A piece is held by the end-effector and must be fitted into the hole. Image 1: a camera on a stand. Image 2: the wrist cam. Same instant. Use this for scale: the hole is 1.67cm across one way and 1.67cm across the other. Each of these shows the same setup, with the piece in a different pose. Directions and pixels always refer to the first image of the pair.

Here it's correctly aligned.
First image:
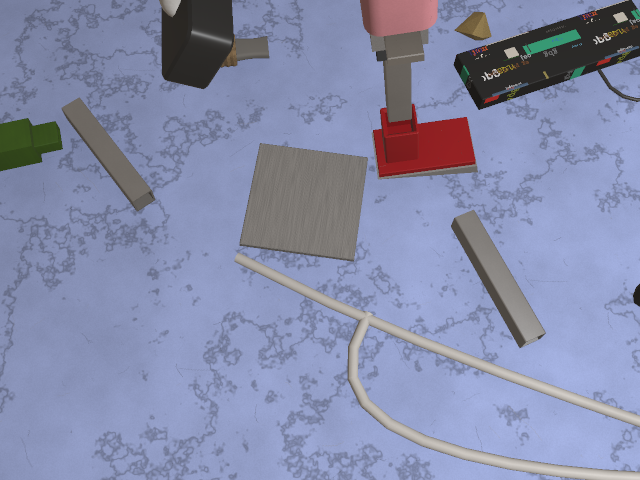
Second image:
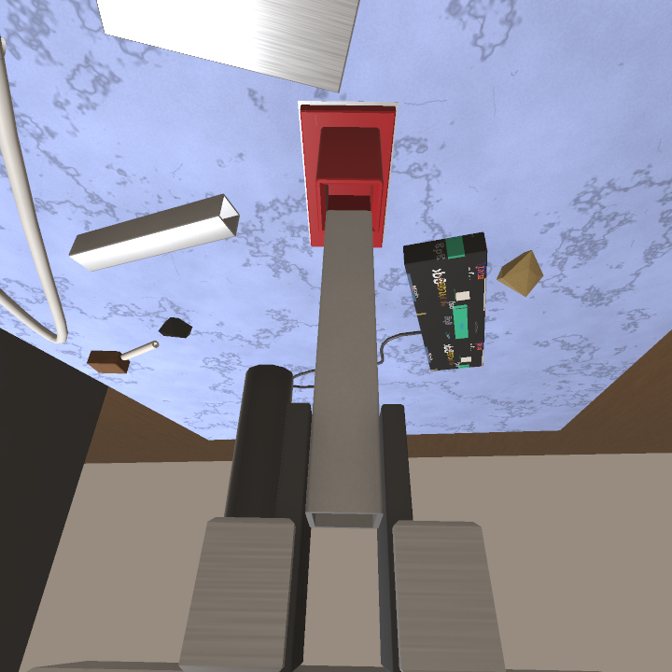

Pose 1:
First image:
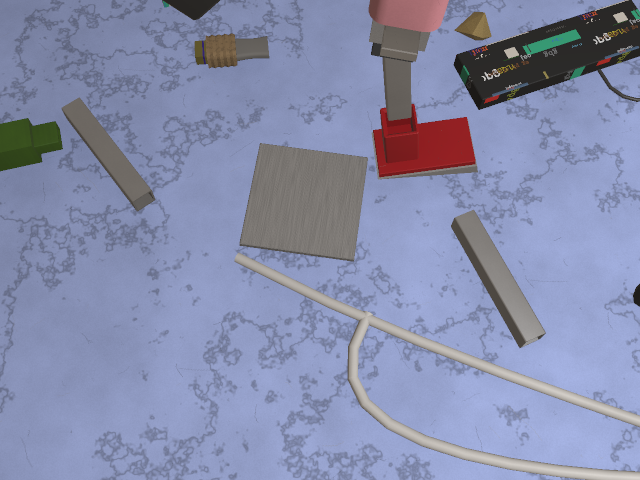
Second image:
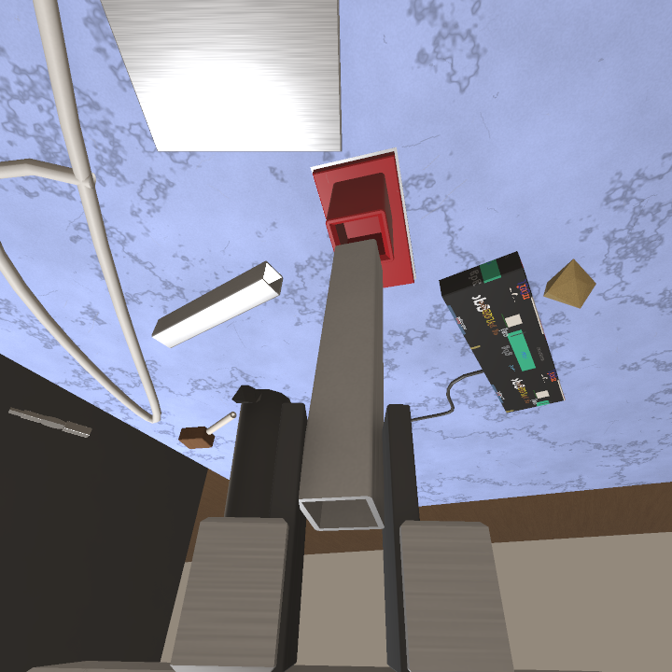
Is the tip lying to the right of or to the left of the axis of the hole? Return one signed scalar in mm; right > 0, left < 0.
-0.2

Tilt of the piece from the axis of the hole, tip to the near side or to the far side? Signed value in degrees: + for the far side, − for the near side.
0

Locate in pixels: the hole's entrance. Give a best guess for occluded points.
(399, 120)

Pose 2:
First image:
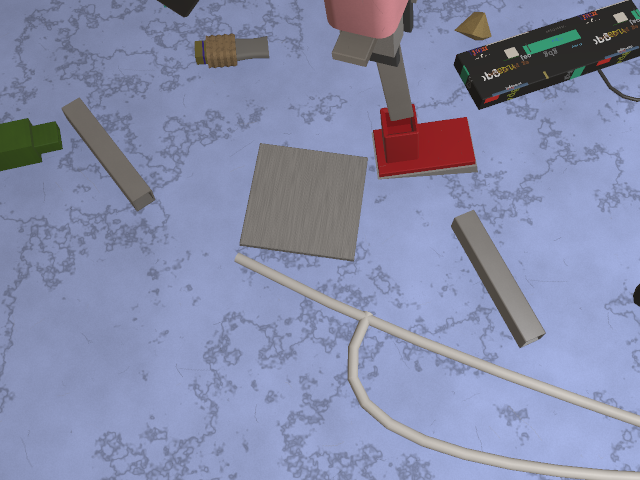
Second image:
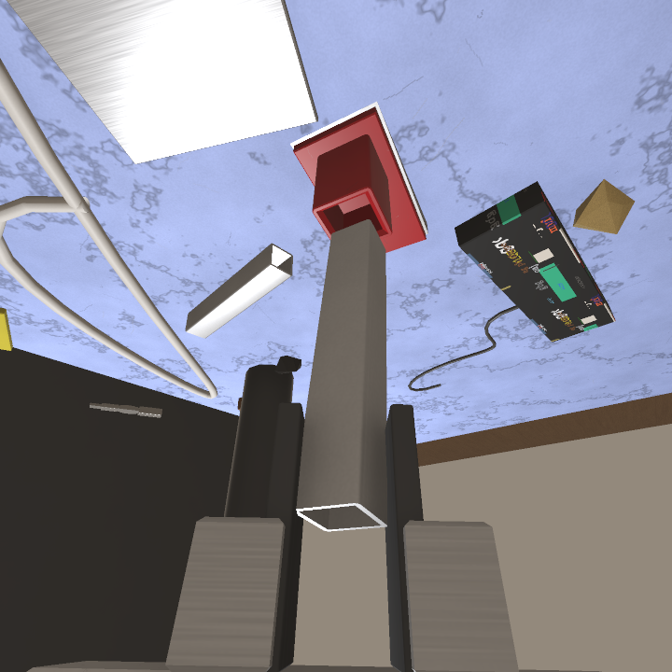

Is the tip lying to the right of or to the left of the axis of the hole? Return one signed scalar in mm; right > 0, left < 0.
1.1

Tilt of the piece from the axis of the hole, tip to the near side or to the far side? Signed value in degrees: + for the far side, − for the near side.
1

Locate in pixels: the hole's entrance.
(399, 120)

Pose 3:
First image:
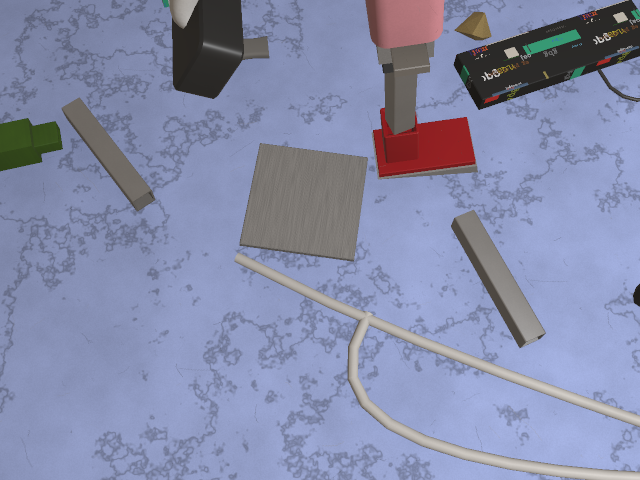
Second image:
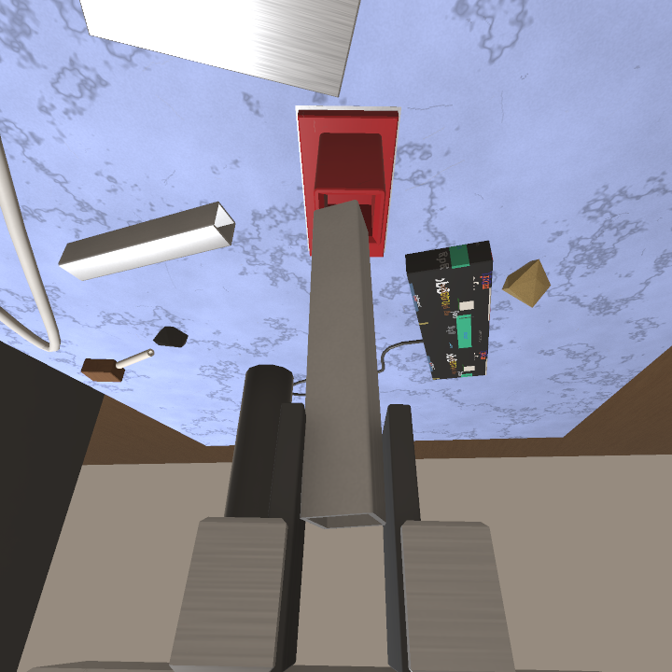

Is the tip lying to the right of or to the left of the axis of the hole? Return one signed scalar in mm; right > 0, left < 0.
0.3

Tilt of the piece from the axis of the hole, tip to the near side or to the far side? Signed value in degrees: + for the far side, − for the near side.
-2

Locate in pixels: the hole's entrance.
(399, 120)

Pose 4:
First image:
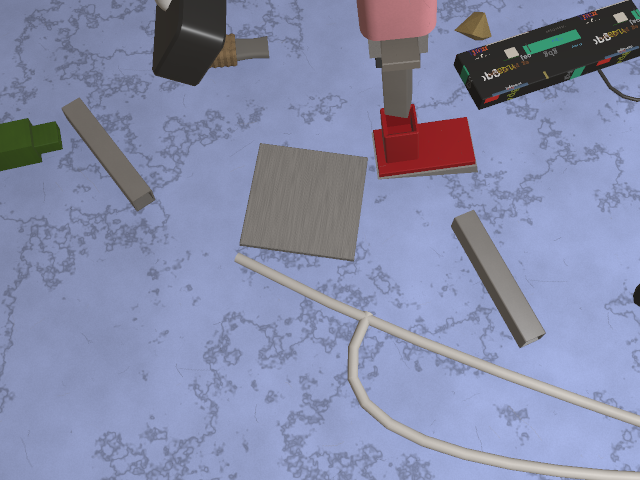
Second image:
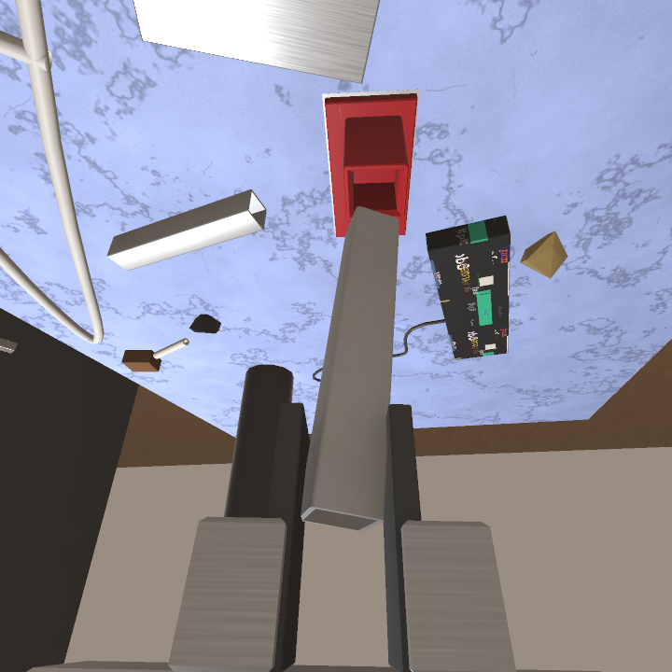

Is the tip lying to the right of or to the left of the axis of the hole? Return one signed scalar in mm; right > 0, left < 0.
-0.2

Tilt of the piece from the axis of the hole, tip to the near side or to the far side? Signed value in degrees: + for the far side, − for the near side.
6

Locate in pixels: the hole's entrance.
(399, 120)
